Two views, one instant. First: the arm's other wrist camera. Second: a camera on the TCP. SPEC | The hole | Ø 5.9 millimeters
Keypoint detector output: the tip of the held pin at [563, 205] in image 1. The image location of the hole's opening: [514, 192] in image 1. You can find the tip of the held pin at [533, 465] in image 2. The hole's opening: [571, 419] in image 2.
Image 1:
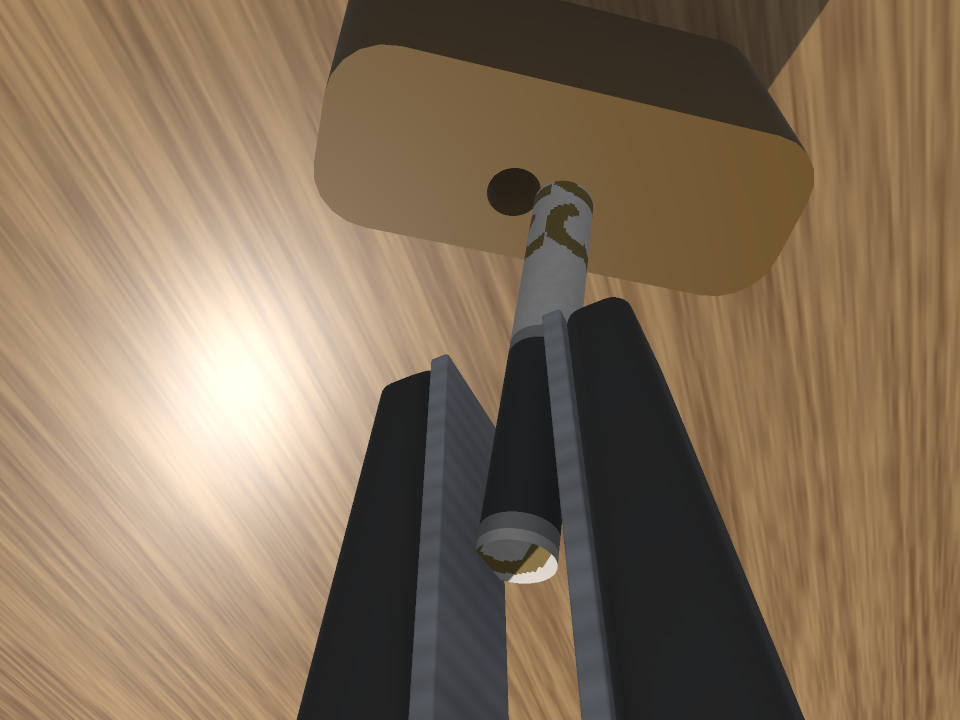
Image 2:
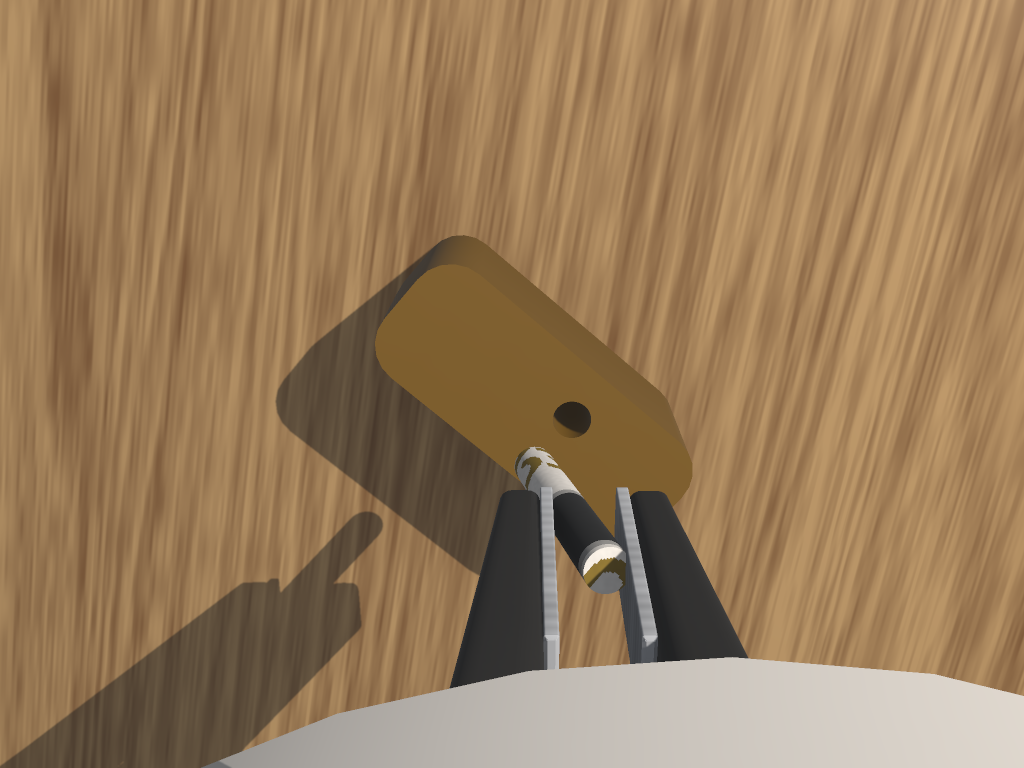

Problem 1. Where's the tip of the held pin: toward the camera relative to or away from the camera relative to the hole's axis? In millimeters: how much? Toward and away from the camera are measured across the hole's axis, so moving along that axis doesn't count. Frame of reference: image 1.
Toward, 4.5 mm
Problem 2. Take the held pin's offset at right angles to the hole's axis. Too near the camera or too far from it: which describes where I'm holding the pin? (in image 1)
Too near the camera.
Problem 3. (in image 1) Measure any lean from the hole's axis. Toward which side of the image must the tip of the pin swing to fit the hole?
Left
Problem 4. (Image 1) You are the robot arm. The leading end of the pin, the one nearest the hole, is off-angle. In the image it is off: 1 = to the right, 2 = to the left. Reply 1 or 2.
1
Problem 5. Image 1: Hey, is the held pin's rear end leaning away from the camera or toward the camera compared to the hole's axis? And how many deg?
Away, 6°
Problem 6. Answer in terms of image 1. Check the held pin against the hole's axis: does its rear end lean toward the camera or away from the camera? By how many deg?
Away, 6°
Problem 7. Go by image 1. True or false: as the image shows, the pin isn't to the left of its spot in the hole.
True
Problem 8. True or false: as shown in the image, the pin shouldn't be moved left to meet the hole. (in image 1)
False
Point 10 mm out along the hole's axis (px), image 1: [519, 242]
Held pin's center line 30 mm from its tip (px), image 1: [529, 461]
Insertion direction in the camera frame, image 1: [-0.02, -0.64, 0.77]
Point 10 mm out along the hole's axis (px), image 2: [574, 442]
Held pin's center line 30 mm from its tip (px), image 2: [588, 542]
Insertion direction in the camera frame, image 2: [0.01, -0.29, 0.96]
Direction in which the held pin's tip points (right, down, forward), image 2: [-0.20, -0.23, 0.95]
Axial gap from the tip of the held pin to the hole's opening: 11.8 mm
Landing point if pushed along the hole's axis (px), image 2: [533, 437]
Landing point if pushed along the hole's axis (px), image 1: [553, 147]
